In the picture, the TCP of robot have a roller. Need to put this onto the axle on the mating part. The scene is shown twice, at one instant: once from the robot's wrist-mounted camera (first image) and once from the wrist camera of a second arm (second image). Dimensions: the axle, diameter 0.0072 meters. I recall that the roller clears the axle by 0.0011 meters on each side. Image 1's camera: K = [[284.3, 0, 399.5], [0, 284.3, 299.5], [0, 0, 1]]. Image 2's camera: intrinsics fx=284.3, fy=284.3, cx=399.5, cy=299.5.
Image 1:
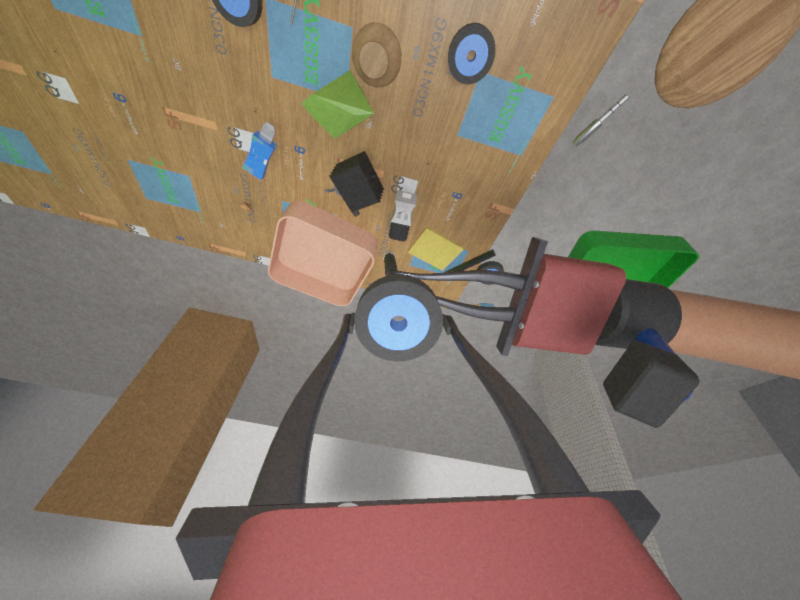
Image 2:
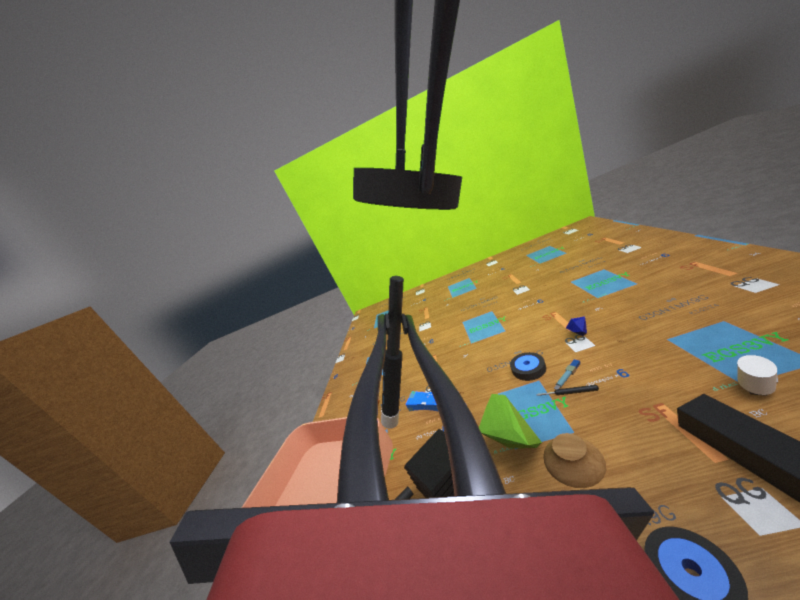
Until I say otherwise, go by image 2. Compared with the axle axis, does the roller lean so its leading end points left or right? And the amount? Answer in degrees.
Left, 1.4°

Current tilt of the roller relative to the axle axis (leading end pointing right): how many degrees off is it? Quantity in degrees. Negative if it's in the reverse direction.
-1.4

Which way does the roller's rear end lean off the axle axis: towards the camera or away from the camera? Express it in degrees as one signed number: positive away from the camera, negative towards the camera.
3.6
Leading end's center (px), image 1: (398, 313)
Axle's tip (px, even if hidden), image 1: (394, 293)
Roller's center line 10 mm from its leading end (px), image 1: (398, 321)
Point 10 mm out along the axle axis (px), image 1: (395, 299)
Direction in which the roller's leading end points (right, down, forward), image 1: [-0.02, -0.36, 0.93]
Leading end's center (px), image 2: (405, 204)
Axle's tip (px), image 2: (396, 277)
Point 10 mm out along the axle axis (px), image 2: (397, 258)
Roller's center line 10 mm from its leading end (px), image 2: (407, 179)
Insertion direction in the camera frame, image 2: [-0.05, 0.90, 0.43]
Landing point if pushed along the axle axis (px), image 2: (401, 277)
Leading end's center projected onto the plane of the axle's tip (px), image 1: (394, 290)
